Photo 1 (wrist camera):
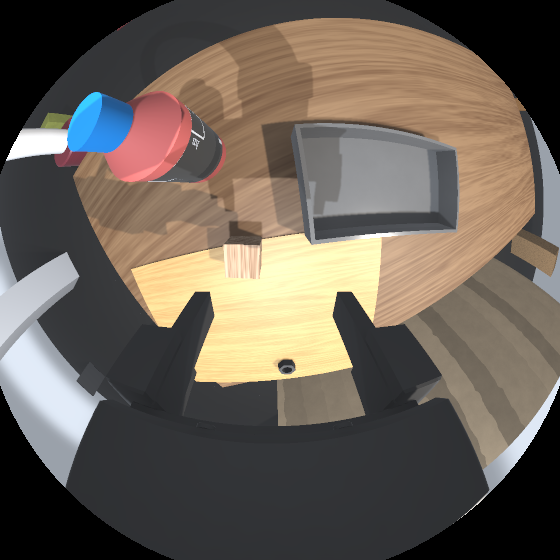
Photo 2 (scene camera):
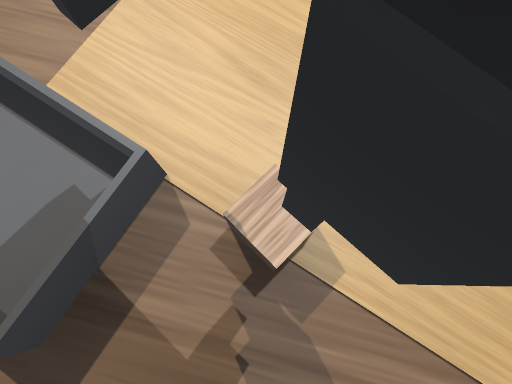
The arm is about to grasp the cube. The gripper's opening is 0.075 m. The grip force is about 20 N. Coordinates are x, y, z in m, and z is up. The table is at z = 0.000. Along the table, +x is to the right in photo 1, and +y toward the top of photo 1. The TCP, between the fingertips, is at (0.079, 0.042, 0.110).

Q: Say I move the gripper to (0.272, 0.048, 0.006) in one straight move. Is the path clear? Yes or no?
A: Yes

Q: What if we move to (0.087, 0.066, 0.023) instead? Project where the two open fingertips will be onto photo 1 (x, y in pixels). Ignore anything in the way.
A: (243, 233) and (318, 233)

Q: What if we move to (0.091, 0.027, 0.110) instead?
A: (233, 322) and (346, 321)

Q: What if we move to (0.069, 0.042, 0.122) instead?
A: (191, 314) and (322, 315)

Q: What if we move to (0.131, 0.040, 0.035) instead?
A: (288, 261) and (359, 262)

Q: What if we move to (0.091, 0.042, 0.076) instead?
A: (240, 278) and (336, 279)

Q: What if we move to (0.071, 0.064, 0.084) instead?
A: (206, 255) and (315, 255)

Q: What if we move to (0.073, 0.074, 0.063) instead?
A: (217, 234) and (313, 234)

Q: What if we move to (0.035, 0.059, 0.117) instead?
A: (142, 283) and (260, 284)
